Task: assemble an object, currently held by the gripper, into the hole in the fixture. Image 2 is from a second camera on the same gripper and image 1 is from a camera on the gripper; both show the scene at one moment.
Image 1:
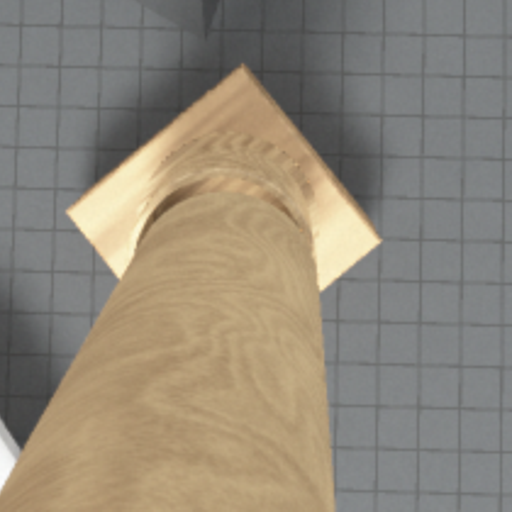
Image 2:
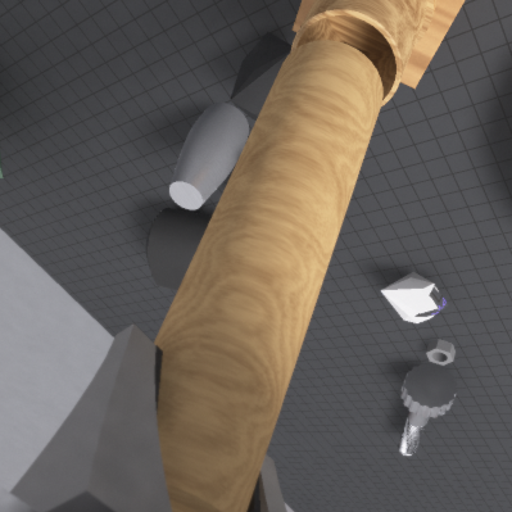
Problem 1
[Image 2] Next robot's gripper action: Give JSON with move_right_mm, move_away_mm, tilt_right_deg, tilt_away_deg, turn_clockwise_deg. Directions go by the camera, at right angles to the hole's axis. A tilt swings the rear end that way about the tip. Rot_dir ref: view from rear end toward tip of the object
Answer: {"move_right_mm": 1.0, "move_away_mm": 0.6, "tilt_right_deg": -2, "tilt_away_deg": 1, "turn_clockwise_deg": 0}
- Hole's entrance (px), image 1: [220, 266]
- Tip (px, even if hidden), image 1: [225, 282]
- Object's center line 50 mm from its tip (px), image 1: [194, 417]
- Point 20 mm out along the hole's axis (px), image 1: [214, 299]
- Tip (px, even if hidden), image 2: [331, 87]
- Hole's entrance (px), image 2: [344, 66]
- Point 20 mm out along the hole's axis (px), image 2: [324, 110]
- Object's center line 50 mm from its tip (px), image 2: [280, 214]
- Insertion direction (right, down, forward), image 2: [0.35, -0.81, 0.48]
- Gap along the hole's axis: 11 mm
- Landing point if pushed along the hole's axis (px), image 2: [342, 63]
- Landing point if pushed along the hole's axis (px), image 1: [227, 265]
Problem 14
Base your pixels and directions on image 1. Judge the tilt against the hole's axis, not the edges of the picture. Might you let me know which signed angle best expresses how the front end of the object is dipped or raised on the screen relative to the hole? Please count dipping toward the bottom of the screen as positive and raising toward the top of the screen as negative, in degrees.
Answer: -2.0°
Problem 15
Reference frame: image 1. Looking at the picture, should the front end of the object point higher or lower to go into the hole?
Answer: lower
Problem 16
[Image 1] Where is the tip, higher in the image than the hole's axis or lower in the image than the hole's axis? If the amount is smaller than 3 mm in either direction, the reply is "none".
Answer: none
